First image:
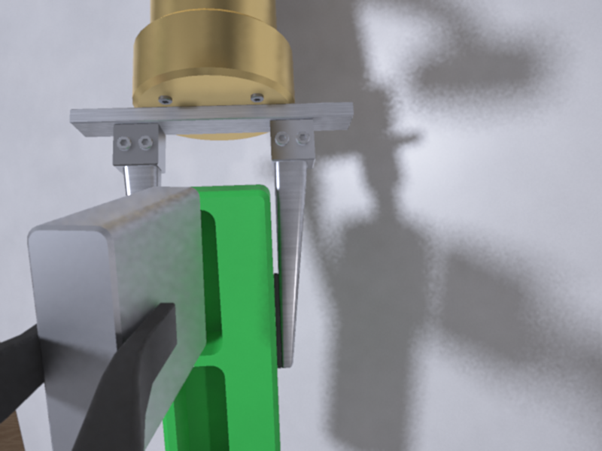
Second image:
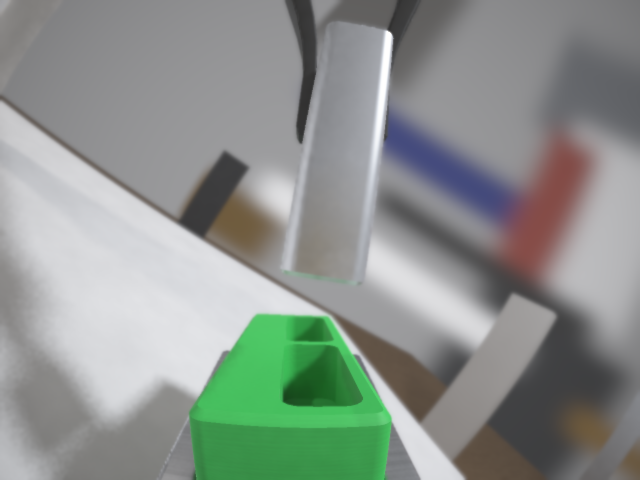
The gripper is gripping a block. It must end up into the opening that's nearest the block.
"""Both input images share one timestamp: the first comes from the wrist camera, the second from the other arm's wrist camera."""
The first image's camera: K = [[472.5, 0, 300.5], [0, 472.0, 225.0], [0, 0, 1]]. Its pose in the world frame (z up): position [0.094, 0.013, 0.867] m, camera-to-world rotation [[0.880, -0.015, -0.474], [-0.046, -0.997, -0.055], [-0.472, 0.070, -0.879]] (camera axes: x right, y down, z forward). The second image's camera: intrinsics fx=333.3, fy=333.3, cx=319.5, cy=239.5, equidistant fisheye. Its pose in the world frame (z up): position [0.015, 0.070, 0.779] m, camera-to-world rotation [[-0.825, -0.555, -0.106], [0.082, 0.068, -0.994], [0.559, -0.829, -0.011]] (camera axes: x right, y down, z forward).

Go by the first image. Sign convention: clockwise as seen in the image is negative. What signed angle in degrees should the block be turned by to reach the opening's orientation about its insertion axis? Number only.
2

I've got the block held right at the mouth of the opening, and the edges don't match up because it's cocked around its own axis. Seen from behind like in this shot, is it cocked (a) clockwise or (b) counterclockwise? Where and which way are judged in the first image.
a

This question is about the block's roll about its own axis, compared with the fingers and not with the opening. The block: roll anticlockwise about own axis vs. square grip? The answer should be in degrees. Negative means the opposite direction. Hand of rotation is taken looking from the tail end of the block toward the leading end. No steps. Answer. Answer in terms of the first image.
0

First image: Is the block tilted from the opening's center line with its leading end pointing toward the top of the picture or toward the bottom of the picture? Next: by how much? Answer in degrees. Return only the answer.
Up, 2°

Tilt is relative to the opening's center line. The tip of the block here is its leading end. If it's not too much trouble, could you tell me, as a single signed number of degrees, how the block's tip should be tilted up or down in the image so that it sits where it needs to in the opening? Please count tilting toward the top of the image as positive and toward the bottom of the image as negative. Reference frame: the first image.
-2°

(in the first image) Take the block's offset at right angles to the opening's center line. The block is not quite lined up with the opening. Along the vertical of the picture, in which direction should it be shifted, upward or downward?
Downward

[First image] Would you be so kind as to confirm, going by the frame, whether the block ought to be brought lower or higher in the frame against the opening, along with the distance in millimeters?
Lower, 12.0 mm
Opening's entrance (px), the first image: (191, 285)
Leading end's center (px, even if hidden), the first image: (177, 270)
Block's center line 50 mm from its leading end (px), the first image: (84, 357)
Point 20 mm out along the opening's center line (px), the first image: (180, 305)
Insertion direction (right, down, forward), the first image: [-0.06, -0.17, 0.98]
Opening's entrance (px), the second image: (315, 367)
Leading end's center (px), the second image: (316, 277)
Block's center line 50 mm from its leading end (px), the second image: (347, 84)
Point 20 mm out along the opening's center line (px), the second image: (317, 296)
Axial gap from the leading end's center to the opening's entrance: 25.9 mm
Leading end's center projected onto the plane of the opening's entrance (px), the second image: (313, 383)
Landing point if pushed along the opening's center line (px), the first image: (193, 249)
